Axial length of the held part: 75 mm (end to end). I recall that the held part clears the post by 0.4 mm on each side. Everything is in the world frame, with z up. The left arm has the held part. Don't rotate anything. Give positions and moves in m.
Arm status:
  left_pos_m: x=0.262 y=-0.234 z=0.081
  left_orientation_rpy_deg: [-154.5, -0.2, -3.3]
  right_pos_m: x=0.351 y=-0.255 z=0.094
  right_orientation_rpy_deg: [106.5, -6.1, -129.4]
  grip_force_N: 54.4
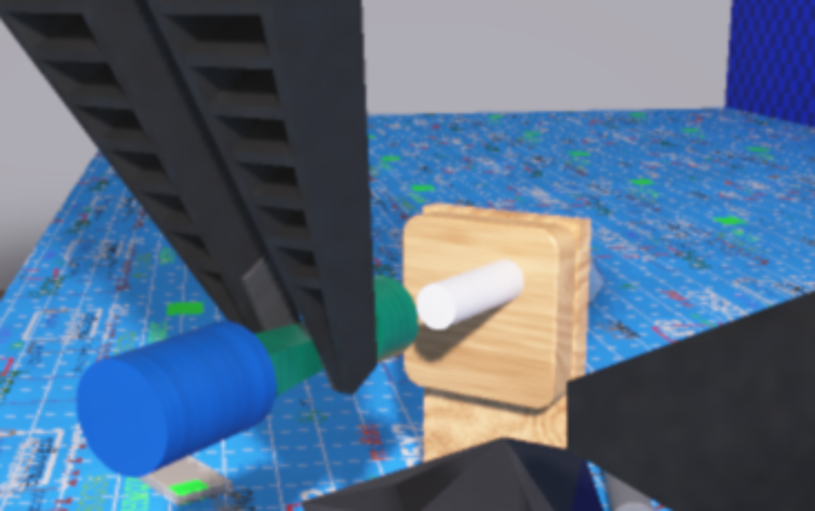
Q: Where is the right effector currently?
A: x=0.351 y=-0.255 z=0.094
